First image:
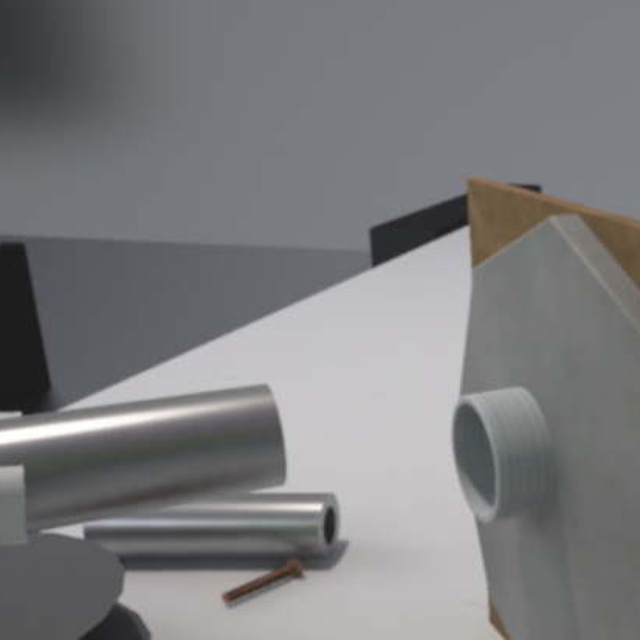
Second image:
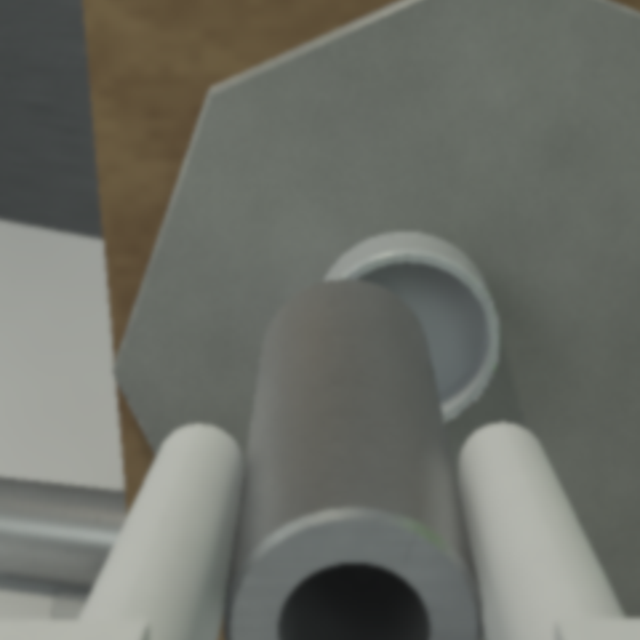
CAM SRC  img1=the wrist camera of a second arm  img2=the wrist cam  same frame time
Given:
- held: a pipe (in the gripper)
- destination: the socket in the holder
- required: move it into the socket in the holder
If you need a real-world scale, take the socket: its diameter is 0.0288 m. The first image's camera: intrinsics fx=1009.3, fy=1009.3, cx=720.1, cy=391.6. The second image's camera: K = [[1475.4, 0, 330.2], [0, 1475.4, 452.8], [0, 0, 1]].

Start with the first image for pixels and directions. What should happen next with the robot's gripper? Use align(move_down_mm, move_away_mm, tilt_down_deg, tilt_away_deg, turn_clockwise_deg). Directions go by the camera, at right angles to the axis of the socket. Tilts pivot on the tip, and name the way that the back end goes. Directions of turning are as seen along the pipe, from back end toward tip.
align(14.3, -5.6, 0, 0, 0)
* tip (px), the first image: (273, 434)
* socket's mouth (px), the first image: (473, 459)
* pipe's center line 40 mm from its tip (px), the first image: (69, 467)
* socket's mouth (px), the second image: (406, 343)
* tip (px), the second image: (345, 360)
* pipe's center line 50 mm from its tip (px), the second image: (349, 499)
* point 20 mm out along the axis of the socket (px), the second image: (412, 381)
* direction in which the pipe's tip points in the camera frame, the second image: [0.00, -0.36, 0.93]
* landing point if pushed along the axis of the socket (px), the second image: (344, 280)
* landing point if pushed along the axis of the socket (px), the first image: (456, 404)
